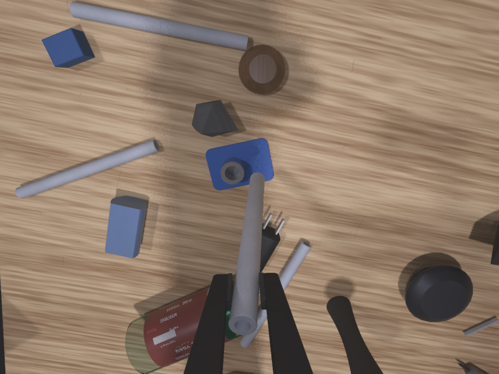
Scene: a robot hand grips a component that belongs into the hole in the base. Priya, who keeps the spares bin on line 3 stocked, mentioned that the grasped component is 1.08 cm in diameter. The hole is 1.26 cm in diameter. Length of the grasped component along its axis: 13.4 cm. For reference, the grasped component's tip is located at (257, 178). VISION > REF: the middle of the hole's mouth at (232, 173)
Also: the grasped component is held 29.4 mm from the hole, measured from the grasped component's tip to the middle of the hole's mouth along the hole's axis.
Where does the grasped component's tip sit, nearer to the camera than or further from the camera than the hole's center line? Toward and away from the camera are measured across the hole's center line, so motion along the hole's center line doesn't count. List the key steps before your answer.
Tip at (257, 178), hole at (232, 173)
Gap along the axis ≈ 29.4 mm
Pushed straight in, it lands at (256, 168)
Its miss has a component of 5.4 px nearer to the camera
Scale that way ≈ 1.15 px/mm
Offset = 5.4 / 1.15 = 4.7 mm
Answer: Nearer

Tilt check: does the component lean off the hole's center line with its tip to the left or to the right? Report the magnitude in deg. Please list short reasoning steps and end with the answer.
Tip at (257, 178)
50 mm back along its center line: (254, 212)
If it were straight, that would be at (259, 202)
The difference has a component of 5.2 px to the left
At about 1.65 px/mm, that's 5.2 / 1.65 = 3.2 mm
Its back end leans asin(3.2 / 50) = 4° that way, so its tip points to the right
Answer: 4 deg right

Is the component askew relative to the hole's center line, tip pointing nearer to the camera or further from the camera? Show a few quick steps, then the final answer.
If it were straight, the component would be seen about 17° from end-on
It's seen about 24° from end-on
Its back end leans 24 - 17 = 7° further from the camera, so its tip points nearer to the camera
Answer: Nearer
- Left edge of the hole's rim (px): (224, 172)
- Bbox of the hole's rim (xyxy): [224, 166, 239, 180]
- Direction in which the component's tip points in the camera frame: [0.06, -0.43, 0.90]
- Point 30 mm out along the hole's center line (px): (230, 184)
